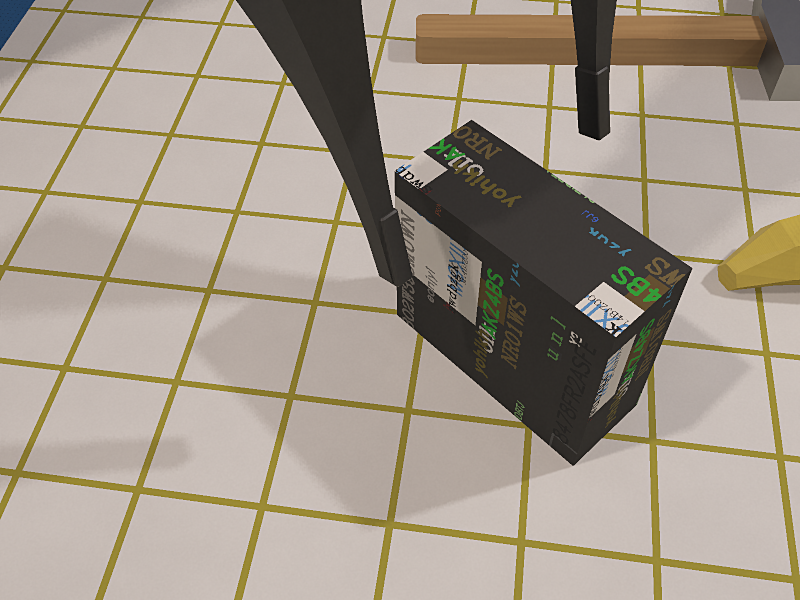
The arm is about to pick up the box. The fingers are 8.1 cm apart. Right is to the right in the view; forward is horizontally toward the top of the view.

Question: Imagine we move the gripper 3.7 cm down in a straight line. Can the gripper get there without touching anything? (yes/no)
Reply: yes
